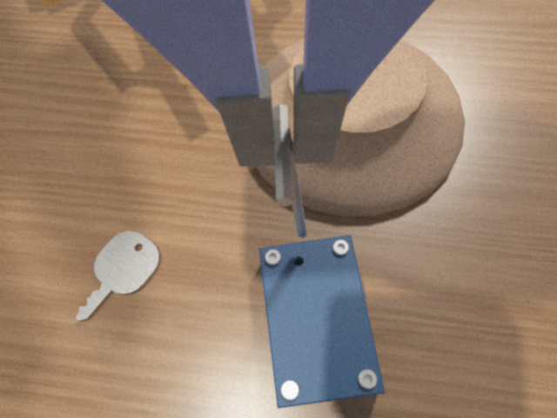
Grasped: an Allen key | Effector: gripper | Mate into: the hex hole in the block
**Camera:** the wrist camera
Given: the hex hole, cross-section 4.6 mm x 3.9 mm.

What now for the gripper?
Tilt the Allen key's top 4 deg right and 4 deg closer to the camera, pivoting on its bottom. Twist it 5 deg counterclockwise, as seen from its top. Shift the Allen key 1.9 mm left and 7.8 mm closer to the camera. Then push it straight in.
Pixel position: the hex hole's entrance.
[298, 261]
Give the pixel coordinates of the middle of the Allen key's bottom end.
[302, 234]
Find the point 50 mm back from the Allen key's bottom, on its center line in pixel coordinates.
[289, 162]
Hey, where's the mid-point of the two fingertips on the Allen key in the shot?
[285, 152]
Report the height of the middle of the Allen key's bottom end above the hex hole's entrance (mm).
10.6 mm
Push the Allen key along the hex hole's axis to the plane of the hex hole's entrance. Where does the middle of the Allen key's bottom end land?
[302, 243]
